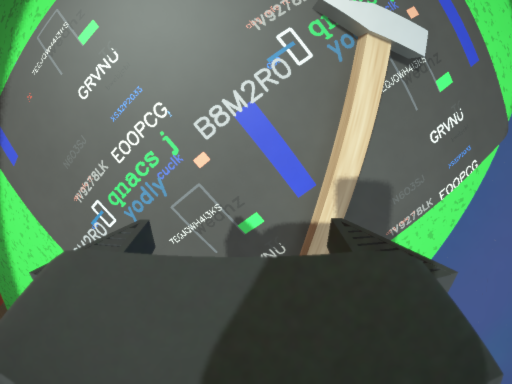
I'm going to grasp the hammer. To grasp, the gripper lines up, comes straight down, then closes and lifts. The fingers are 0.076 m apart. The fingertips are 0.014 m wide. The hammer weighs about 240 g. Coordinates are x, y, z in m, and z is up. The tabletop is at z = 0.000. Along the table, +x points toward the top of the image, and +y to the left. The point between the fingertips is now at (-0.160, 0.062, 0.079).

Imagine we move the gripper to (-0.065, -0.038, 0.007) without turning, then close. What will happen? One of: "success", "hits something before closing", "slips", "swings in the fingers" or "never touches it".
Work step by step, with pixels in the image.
Open fingertips: (339, 40) and (429, 59)
Their height above the table: 0.007 m
Way in: clear.
The fingers overlap it by 0.014 m from their tips.
Width at the pads: 0.047 m
Once gripped, the pads press on it about 10° from head-on.
Weight: about 240 g
Center of mass: (377, 47), 0.010 m horizontally from the middle of where it's gripped
The pads can hold that.
Answer: success
